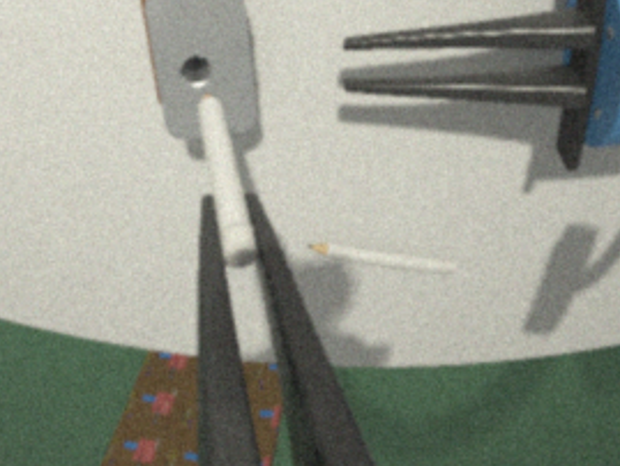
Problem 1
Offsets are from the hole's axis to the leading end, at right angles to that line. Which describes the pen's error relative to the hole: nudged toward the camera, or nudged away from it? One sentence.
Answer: It's nudged toward the camera.
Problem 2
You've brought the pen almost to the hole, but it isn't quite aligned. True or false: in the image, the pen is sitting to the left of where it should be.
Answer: False
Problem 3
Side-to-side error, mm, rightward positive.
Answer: 3 mm
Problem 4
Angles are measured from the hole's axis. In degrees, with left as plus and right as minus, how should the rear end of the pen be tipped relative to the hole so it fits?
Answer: +3°
